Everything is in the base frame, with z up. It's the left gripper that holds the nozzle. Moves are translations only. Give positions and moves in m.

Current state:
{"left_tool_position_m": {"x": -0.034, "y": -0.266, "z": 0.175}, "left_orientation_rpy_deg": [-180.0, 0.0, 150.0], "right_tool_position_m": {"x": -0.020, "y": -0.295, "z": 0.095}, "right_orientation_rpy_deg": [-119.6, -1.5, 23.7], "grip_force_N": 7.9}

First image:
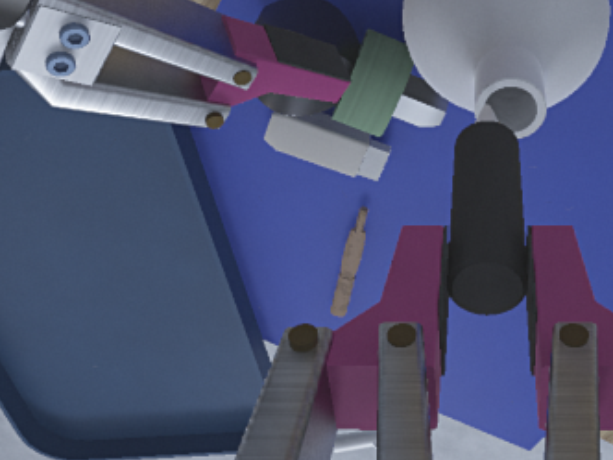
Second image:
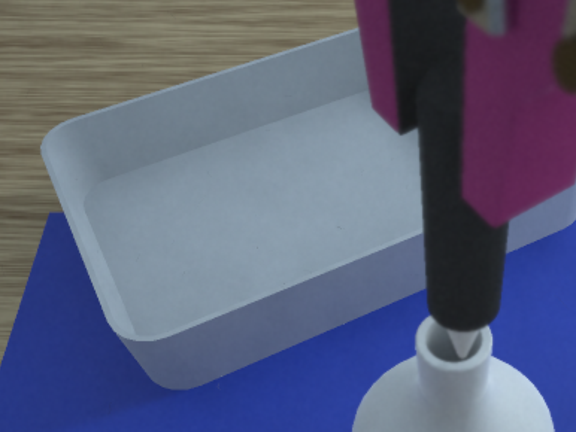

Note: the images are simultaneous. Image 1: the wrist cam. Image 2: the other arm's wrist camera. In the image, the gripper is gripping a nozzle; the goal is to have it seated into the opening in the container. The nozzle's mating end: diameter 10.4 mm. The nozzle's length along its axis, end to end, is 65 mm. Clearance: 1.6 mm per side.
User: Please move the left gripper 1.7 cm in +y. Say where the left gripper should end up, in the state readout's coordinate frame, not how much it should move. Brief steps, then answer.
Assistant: Now at {"x": -0.034, "y": -0.266, "z": 0.175}
Move by {"x": 0.000, "y": 0.017, "z": 0.000}
x: -0.034 + 0.000 = -0.034
y: -0.266 + 0.017 = -0.249
z: 0.175 + 0.000 = 0.175
So: {"x": -0.034, "y": -0.249, "z": 0.175}
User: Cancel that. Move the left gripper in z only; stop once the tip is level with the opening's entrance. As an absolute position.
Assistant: {"x": -0.034, "y": -0.266, "z": 0.173}
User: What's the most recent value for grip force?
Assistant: 7.9 N
